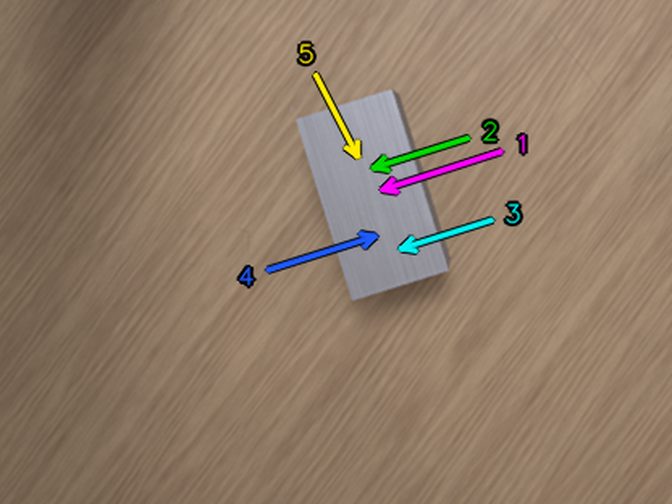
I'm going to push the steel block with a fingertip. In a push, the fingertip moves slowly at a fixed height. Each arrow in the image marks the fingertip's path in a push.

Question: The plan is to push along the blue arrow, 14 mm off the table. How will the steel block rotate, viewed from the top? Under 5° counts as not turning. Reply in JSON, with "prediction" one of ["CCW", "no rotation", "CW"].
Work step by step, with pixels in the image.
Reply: The push goes from (268, 269) to (375, 236).
In the image, it goes mostly right.
The center of mass is at (377, 192).
The push's line passes below the center of mass.
Pushing right, below the center of mass, turns it counterclockwise.
Answer: {"prediction": "CCW"}
